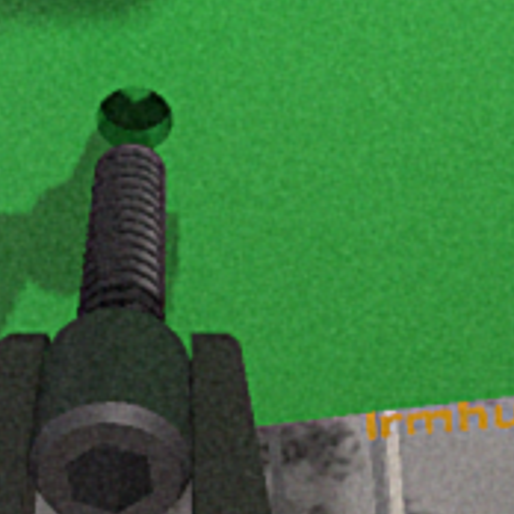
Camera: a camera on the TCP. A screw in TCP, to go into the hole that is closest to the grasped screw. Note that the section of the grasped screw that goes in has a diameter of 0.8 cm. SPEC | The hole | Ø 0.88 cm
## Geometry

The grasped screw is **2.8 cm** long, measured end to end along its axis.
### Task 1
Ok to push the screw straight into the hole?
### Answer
Yes. It's lined up and straight, so guide it straight in.
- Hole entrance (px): (134, 119)
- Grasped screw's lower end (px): (130, 171)
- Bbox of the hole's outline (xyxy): [96, 86, 173, 152]
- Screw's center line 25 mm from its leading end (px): (112, 436)
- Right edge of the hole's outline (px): (173, 122)
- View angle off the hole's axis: 42°
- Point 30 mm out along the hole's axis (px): (115, 406)
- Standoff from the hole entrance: 7 mm
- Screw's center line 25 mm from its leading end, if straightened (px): (112, 436)
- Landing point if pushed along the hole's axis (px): (134, 121)
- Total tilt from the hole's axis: 0°
